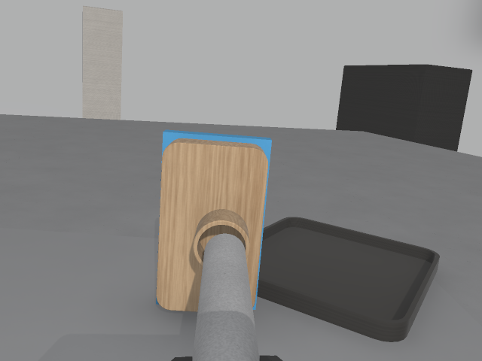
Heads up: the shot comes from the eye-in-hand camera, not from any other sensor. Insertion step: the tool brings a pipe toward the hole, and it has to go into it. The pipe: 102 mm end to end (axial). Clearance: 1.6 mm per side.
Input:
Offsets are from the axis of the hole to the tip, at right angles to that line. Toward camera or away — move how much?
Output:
2 mm toward the camera.

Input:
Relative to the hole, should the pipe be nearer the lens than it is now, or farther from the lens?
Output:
Nearer

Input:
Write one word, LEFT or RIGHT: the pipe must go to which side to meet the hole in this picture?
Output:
LEFT

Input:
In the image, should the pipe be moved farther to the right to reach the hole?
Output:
No

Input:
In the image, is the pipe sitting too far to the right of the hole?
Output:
Yes
